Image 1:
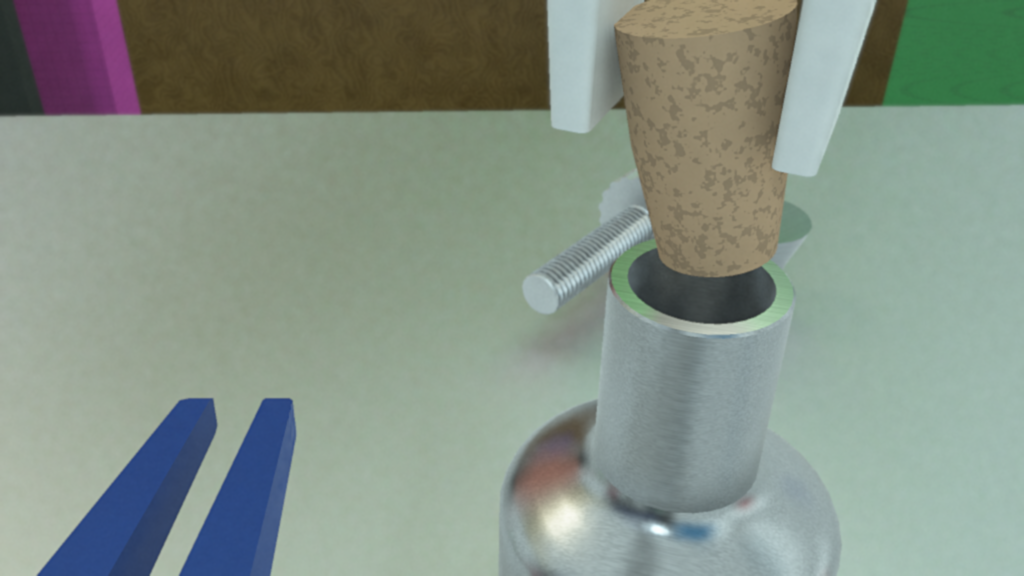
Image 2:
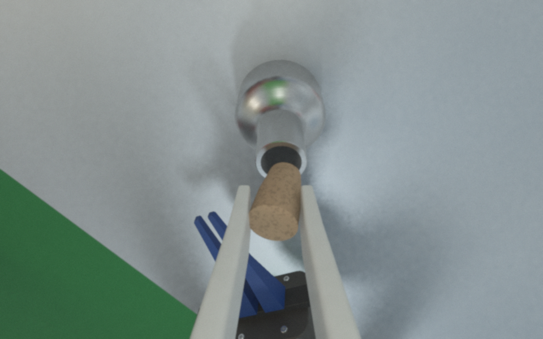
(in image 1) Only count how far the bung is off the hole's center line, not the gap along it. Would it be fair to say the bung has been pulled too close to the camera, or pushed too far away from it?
pulled

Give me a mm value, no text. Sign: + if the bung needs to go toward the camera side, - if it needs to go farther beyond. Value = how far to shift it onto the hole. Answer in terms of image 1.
-3

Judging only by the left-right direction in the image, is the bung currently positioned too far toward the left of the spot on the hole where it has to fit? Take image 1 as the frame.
No

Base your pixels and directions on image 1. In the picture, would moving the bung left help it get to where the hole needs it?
Yes

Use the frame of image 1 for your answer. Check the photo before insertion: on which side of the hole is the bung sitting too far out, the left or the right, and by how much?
The right, 2 mm

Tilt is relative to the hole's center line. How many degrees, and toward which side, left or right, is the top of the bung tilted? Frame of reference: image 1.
11 degrees, left

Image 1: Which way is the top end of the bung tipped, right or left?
It's tipped left.

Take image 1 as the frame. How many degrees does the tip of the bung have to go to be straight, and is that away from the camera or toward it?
2°, away from the camera

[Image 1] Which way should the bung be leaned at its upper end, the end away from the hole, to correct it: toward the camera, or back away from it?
Toward the camera

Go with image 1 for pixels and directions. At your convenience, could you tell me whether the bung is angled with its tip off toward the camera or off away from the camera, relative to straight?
Toward
